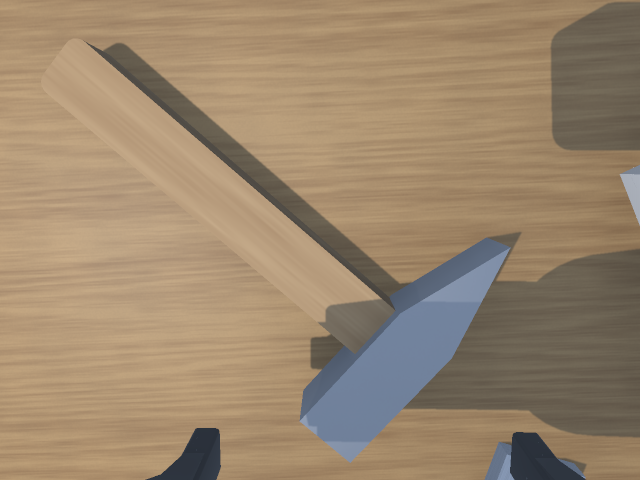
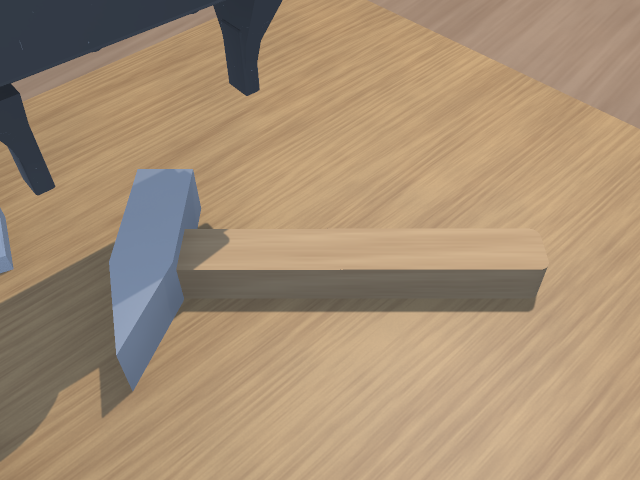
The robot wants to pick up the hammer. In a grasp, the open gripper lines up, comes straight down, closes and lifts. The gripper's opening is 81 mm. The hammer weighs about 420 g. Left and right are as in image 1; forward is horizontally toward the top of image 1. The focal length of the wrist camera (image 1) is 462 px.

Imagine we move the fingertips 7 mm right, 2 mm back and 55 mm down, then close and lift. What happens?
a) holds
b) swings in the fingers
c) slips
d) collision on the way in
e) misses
a
